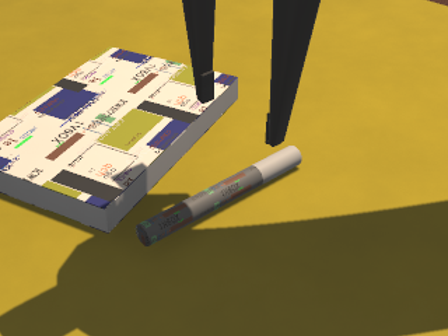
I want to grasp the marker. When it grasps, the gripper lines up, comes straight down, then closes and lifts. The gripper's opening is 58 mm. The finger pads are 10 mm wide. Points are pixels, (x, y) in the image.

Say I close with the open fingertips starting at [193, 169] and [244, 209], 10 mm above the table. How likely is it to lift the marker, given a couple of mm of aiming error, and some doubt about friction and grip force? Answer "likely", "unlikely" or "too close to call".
too close to call
